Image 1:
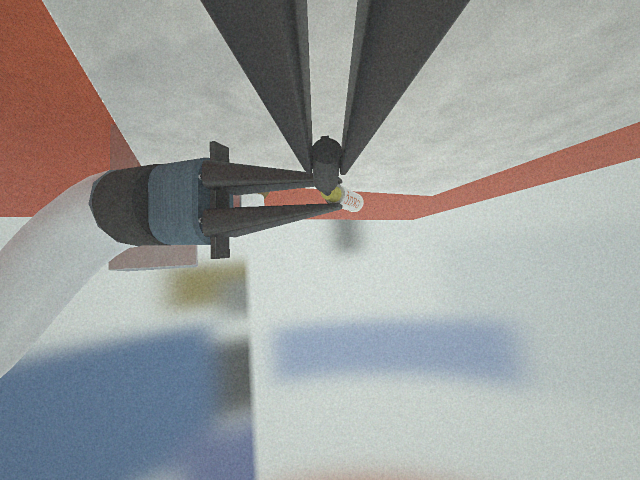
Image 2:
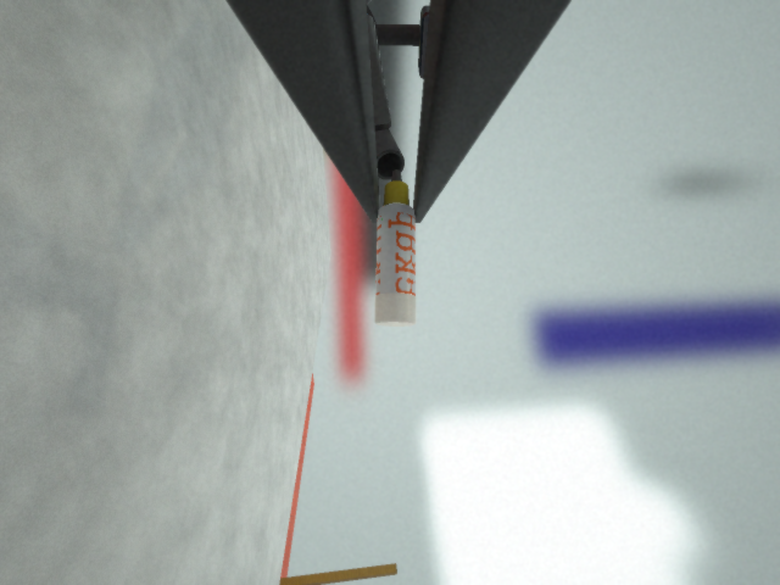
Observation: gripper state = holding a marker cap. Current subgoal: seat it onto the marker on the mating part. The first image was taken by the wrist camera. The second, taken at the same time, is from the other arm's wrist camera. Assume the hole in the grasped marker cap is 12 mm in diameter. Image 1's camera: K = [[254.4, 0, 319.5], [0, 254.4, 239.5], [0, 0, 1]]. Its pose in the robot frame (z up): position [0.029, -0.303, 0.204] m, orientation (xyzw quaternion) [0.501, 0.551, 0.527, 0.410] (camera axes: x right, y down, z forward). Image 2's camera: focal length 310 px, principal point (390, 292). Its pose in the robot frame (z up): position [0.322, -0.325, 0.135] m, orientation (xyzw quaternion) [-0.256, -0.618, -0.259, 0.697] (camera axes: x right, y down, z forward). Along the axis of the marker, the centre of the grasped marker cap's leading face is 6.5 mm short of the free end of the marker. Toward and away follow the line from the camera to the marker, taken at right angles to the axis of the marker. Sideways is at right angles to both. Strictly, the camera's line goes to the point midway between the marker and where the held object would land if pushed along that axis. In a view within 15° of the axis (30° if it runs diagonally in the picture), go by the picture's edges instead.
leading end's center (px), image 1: (325, 181)
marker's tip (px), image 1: (322, 189)
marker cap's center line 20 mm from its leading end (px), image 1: (326, 163)
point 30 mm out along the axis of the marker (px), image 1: (299, 179)
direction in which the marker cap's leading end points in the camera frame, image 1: [0.00, 0.26, 0.97]
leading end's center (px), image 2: (389, 165)
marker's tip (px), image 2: (396, 171)
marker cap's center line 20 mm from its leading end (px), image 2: (379, 144)
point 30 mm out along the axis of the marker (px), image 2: (397, 114)
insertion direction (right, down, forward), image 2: [-0.01, 0.98, -0.22]
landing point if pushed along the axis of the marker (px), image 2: (389, 178)
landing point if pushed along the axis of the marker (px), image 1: (329, 183)
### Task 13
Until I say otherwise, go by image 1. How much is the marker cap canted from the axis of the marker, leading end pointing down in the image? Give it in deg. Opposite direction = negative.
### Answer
24.7
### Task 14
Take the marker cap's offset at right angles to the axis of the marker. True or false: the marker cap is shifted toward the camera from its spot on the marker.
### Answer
True
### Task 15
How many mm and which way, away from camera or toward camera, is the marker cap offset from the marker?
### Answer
2.7 mm toward the camera.
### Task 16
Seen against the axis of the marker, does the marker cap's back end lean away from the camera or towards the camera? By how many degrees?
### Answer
15.5° towards
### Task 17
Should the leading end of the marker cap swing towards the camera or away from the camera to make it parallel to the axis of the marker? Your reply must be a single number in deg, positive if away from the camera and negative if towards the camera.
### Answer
-15.5
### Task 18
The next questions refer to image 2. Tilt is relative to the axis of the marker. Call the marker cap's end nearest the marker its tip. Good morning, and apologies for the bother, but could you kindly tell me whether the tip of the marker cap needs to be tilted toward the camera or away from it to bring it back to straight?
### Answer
Away
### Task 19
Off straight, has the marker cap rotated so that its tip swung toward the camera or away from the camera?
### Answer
Toward the camera
